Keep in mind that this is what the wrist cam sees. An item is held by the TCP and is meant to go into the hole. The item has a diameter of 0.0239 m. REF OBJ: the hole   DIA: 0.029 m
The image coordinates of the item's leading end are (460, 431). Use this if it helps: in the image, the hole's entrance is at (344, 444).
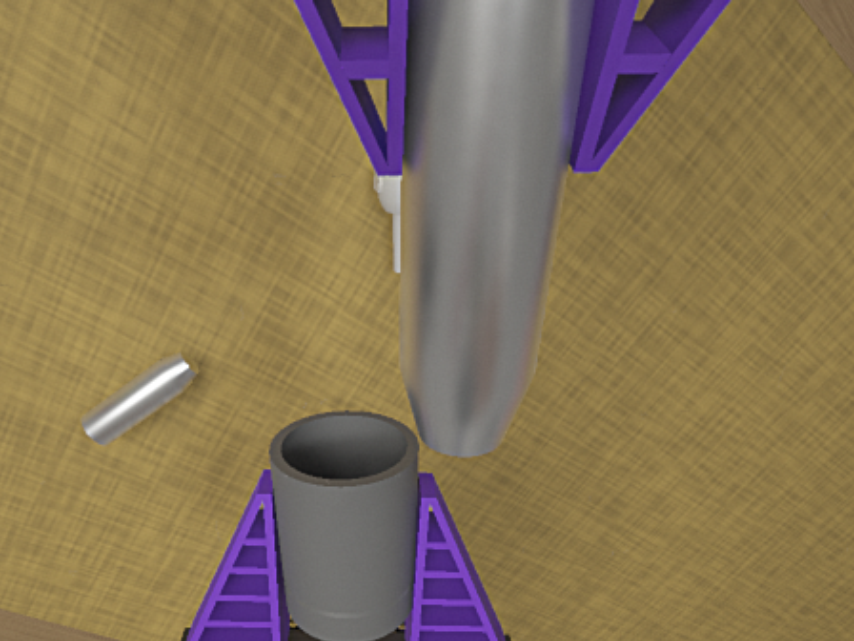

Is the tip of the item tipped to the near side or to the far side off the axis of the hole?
Far side
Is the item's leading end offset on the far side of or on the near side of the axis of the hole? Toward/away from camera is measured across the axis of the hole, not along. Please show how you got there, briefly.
Tip at (460, 431), hole at (344, 444)
Gap along the axis ≈ 13.2 mm
Pushed straight in, it lands at (456, 488)
Its miss has a component of 42.0 px to the near side
Scale that way ≈ 2.47 px/mm
Offset = 42.0 / 2.47 = 17.0 mm
Answer: Near side
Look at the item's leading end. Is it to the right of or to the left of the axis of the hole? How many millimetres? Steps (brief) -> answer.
Tip at (460, 431), hole at (344, 444)
Gap along the axis ≈ 13.2 mm
Pushed straight in, it lands at (456, 488)
Its miss has a component of 112.4 px right
Scale that way ≈ 4.63 px/mm
Offset = 112.4 / 4.63 = 24.3 mm
Answer: 24.3 mm right
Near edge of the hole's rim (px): (338, 479)
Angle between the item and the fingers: 14 degrees
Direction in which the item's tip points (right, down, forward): [0.03, 0.80, 0.60]
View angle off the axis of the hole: 60 degrees
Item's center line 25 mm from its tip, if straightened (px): (470, 302)
